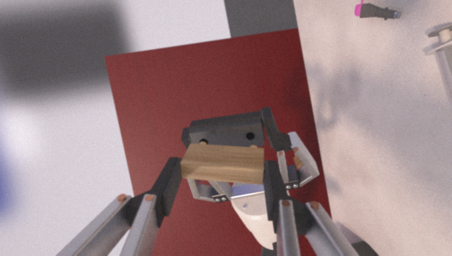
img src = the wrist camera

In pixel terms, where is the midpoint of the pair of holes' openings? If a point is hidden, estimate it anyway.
[226, 139]
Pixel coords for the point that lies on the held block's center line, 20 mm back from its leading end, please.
[224, 159]
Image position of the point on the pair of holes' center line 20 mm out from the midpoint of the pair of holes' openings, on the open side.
[225, 151]
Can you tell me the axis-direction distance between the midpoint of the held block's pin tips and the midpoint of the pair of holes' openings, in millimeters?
15.1
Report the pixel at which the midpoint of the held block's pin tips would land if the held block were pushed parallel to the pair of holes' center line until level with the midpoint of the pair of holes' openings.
[228, 137]
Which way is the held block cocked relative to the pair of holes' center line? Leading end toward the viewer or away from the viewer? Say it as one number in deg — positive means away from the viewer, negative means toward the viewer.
-1
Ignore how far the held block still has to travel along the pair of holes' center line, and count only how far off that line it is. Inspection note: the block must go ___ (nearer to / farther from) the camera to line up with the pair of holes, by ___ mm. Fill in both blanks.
Farther from, 2.2 mm
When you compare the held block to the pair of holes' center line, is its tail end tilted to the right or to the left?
Left
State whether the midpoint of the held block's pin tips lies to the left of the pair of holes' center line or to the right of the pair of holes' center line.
Right
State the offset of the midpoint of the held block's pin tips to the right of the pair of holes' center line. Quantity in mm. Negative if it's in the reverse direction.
1.6
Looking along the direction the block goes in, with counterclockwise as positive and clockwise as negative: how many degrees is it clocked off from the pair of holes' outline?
-11°
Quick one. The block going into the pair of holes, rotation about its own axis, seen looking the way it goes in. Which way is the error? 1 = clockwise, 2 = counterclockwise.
1
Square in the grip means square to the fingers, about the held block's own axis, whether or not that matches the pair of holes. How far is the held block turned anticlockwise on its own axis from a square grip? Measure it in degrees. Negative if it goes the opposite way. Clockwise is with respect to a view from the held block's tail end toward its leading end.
0
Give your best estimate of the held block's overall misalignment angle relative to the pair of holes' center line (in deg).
4
